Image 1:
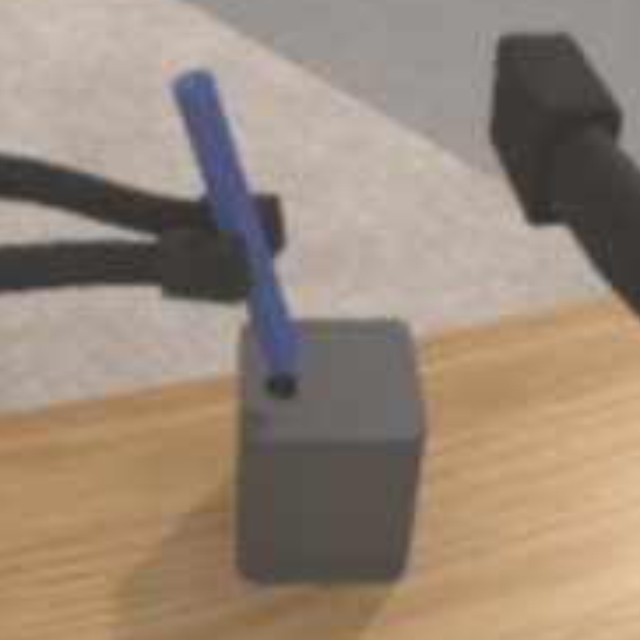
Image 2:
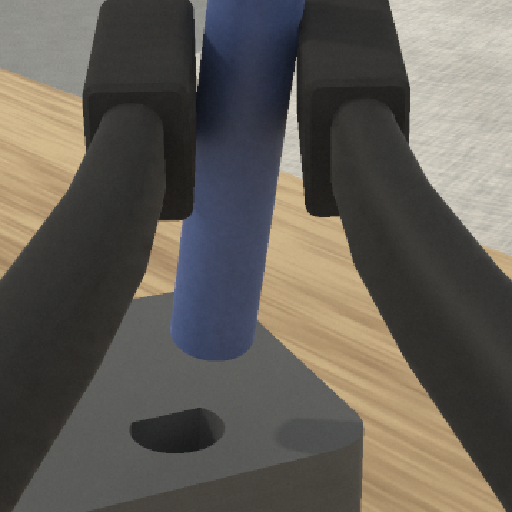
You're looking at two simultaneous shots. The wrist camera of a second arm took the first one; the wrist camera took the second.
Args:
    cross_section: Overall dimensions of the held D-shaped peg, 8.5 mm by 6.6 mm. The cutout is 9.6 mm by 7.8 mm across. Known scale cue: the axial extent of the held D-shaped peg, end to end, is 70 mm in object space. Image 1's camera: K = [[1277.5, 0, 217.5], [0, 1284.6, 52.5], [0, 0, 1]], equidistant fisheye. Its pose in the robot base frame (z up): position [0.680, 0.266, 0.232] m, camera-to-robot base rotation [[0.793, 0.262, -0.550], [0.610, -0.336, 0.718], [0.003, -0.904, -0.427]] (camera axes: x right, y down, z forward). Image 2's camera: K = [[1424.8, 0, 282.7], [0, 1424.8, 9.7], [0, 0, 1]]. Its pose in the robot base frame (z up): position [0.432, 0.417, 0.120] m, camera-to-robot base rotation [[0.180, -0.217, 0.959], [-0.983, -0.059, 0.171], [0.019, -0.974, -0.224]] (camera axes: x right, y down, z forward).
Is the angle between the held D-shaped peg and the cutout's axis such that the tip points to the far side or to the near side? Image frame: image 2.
Far side

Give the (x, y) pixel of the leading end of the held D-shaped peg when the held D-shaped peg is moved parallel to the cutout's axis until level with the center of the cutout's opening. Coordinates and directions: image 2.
(211, 421)

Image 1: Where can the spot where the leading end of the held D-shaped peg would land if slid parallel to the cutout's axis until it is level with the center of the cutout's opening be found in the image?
(283, 396)

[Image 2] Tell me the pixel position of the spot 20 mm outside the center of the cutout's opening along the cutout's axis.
(177, 241)

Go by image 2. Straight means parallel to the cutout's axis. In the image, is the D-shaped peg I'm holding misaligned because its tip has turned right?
No

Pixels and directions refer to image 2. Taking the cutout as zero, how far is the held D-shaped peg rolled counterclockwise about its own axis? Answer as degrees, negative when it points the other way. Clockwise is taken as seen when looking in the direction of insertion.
-33

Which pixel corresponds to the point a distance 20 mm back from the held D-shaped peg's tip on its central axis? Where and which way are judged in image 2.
(234, 167)

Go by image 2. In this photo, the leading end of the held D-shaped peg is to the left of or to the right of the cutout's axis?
Right

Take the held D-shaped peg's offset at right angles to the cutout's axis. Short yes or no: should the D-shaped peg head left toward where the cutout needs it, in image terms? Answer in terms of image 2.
Yes

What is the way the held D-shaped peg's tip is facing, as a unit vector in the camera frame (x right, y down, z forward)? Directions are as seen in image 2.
[-0.12, 0.87, 0.47]

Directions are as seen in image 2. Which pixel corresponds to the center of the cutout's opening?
(177, 428)

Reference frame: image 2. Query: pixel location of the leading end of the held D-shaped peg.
(212, 331)

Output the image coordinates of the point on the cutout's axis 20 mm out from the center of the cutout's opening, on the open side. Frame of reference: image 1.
(287, 314)

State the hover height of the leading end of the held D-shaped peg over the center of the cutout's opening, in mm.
9.9 mm

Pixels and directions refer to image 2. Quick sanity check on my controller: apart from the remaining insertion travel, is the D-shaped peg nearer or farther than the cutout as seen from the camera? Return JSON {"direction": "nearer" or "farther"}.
{"direction": "farther"}

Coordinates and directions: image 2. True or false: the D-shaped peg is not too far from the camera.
False

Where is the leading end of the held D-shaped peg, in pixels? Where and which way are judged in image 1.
(285, 361)

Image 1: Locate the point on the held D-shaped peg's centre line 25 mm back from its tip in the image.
(254, 269)

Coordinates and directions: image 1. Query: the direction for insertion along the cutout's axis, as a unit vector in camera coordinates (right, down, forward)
[0.00, 0.90, 0.43]

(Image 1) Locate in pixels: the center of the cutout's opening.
(284, 385)
